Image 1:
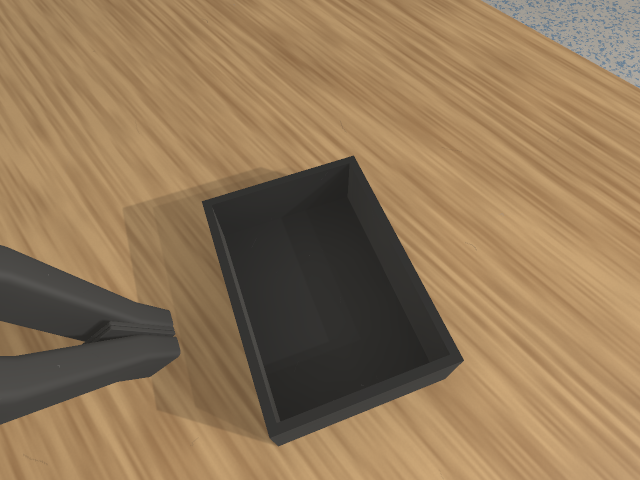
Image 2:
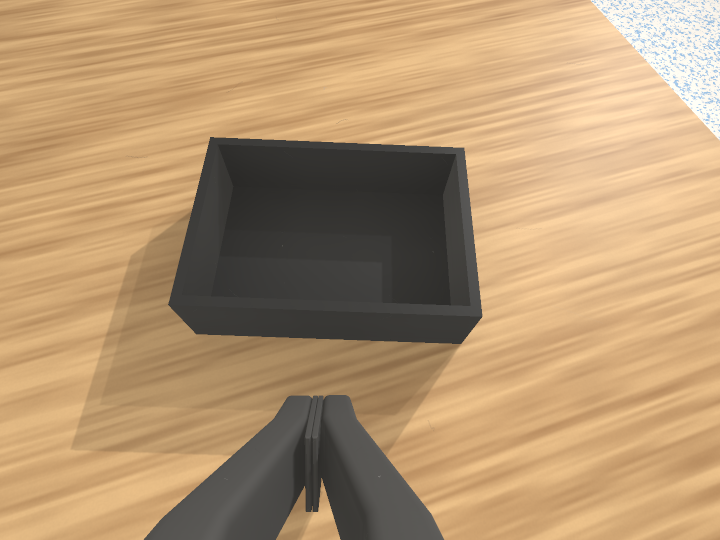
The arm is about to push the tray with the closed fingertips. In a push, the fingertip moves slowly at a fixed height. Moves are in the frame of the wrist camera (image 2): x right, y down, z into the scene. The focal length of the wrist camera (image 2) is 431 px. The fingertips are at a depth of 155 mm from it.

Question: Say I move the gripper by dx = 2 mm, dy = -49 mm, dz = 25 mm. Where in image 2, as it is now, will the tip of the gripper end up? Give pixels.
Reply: [328, 287]

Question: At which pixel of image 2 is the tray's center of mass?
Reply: [333, 244]

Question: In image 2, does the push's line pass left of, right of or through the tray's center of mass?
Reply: Through it

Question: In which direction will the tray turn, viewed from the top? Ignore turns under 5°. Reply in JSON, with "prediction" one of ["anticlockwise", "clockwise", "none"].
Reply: {"prediction": "none"}

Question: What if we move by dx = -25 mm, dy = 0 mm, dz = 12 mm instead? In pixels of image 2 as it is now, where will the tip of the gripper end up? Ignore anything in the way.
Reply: [257, 414]

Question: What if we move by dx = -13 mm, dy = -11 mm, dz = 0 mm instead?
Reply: [282, 395]

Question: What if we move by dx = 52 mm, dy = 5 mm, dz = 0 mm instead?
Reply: [462, 440]
